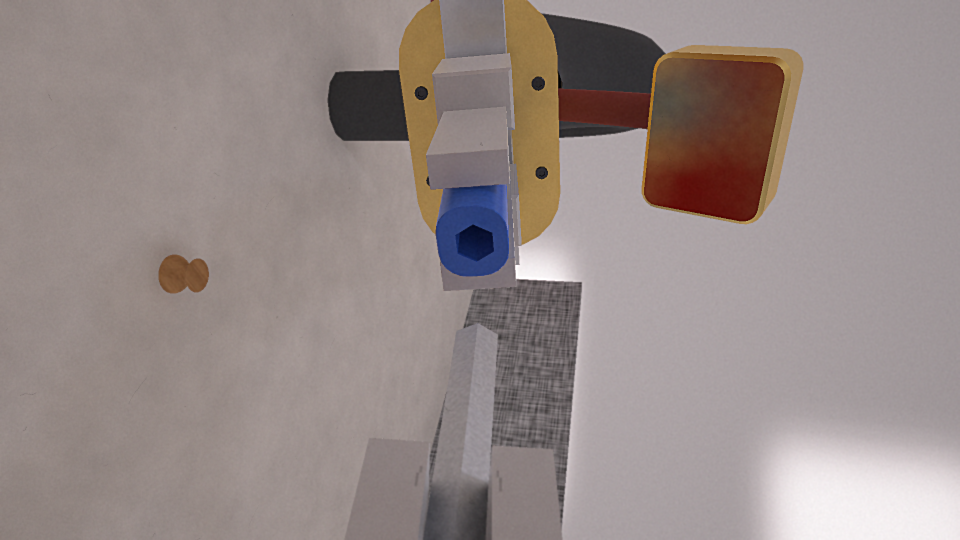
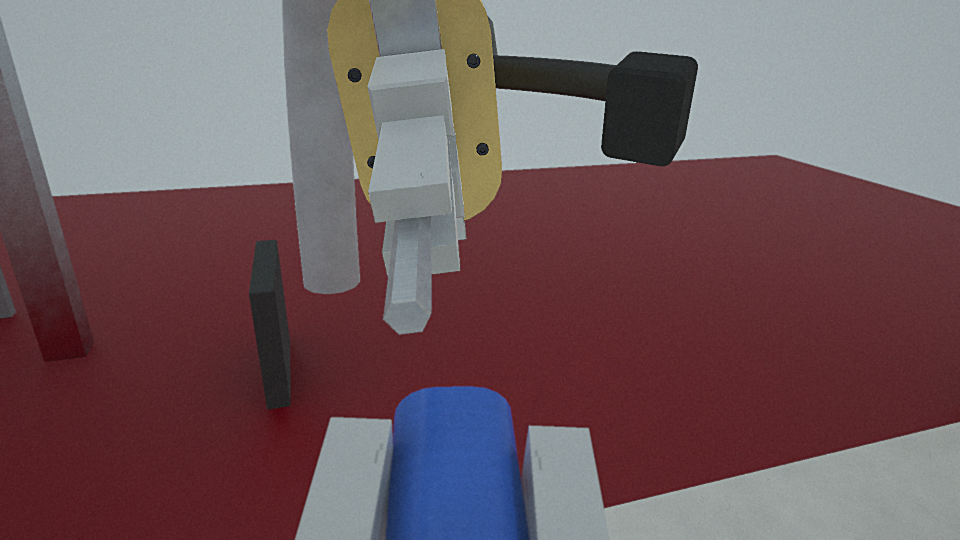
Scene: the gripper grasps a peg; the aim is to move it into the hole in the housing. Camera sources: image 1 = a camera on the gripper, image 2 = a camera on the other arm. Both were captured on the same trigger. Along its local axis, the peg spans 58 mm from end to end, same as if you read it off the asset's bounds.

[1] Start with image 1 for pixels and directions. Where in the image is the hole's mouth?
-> (474, 243)

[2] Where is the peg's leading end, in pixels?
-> (476, 340)

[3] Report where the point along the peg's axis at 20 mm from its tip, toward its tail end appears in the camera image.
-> (468, 414)

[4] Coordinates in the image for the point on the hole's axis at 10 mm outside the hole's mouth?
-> (473, 265)

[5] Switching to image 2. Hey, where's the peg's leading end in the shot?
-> (407, 317)

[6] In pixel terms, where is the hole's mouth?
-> (451, 420)

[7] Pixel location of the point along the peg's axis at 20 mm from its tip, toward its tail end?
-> (410, 265)

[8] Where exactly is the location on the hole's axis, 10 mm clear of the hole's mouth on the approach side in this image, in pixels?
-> (450, 376)

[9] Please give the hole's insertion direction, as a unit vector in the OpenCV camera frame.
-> [0.07, 0.56, -0.83]

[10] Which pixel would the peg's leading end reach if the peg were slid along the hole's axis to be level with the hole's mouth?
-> (400, 419)

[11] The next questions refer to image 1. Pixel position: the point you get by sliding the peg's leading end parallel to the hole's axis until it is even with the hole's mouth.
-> (479, 272)

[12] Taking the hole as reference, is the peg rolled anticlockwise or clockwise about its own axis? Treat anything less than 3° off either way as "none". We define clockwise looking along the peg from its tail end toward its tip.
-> clockwise

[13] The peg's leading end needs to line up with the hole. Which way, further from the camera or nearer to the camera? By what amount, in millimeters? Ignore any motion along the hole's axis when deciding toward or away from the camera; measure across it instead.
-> nearer, 8 mm

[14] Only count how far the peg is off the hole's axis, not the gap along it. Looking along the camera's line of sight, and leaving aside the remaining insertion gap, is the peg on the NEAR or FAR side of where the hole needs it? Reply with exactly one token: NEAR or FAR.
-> FAR

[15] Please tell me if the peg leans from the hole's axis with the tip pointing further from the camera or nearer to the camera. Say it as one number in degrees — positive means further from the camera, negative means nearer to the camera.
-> -1

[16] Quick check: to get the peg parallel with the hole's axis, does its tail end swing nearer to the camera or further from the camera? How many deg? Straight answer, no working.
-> nearer, 1°
